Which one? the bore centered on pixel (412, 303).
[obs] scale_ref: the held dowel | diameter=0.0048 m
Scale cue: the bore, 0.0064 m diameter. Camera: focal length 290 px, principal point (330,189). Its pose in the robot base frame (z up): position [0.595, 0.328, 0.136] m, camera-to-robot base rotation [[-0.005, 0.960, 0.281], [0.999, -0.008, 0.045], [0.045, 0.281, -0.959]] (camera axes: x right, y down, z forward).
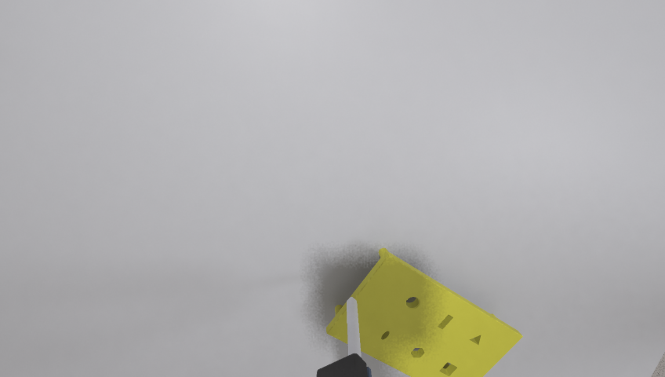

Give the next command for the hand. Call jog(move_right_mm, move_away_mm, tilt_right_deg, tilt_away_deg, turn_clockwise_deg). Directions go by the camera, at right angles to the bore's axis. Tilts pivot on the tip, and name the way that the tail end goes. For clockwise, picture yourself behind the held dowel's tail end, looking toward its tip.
jog(27.1, 16.3, 6, -5, 0)
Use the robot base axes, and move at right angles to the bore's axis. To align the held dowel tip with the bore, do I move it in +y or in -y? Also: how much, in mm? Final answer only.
31 mm +y
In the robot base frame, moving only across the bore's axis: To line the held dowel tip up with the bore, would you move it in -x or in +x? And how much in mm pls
7 mm +x
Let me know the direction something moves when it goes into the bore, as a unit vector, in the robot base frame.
[0.00, 0.00, -1.00]
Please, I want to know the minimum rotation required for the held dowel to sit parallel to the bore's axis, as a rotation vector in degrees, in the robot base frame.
[-4, -6, 0]
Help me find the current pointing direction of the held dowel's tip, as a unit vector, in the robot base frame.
[-0.11, 0.07, -0.99]
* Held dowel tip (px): (351,297)
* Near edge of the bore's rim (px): (411,297)
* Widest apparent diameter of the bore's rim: 13 px
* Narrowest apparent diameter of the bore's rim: 11 px
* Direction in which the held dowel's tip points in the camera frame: [0.02, -0.38, 0.92]
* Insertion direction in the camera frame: [-0.04, -0.28, 0.96]
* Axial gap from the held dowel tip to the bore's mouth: 4 mm
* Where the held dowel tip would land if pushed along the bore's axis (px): (350,292)
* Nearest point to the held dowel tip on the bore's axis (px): (415,308)
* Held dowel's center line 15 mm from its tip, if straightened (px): (355,320)
